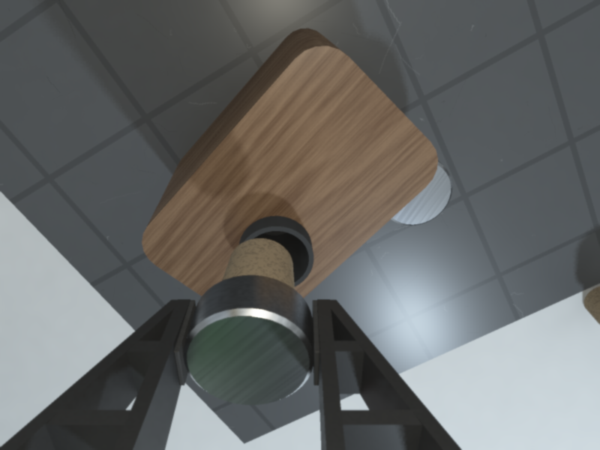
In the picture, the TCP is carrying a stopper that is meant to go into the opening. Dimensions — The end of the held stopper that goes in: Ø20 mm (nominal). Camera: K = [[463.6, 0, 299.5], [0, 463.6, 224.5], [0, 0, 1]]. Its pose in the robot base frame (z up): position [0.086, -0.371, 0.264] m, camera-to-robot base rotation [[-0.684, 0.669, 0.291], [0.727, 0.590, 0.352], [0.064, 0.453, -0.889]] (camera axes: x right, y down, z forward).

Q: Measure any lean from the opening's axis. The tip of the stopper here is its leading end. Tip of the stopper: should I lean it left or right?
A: Left.
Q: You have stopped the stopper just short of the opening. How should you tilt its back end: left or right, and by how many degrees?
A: Right, 4°
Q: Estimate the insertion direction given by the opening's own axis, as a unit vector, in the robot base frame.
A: [0.00, 0.00, -1.00]
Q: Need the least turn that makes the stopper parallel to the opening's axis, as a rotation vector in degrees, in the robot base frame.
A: [-1, -4, 0]
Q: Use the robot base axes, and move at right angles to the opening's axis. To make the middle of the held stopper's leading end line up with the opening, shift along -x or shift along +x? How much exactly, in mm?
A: +x, 1.3 mm
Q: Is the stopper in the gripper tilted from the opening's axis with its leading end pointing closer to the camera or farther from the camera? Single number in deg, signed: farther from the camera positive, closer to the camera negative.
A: -2
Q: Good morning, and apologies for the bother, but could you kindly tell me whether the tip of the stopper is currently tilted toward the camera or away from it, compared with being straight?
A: Toward
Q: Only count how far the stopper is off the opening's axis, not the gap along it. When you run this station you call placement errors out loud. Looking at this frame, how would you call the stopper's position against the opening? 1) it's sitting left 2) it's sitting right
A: 1
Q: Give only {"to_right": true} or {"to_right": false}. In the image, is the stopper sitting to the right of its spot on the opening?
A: {"to_right": false}
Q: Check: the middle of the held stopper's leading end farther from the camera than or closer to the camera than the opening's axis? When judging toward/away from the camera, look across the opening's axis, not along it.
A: Closer
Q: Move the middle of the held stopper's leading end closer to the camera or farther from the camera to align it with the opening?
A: Farther
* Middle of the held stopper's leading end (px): (261, 265)
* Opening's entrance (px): (276, 260)
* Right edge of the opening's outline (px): (308, 259)
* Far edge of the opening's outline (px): (276, 287)
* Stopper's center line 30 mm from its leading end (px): (251, 340)
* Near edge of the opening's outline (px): (276, 230)
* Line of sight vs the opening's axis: 31°
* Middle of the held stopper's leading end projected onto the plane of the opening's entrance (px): (261, 244)
